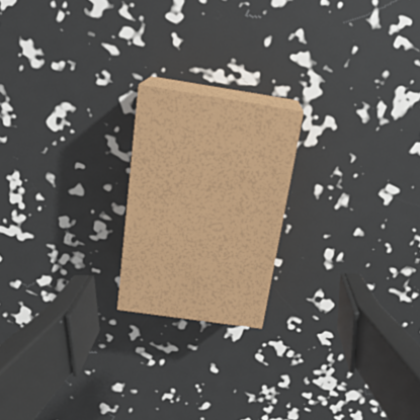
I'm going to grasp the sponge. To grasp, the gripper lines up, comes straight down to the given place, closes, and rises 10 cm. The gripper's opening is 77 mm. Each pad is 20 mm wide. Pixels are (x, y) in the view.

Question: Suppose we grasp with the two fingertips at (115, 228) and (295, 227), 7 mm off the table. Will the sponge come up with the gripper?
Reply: Yes
